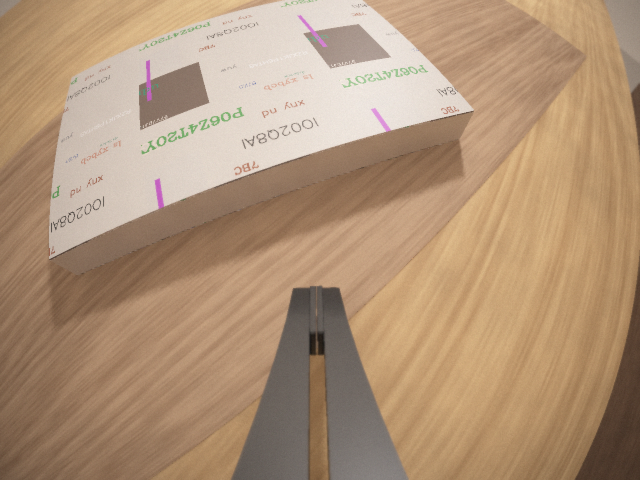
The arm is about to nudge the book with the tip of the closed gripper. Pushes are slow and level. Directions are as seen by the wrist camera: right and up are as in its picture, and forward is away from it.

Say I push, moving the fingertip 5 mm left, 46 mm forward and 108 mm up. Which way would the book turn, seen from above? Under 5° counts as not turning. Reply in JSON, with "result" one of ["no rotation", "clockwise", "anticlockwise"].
{"result": "anticlockwise"}
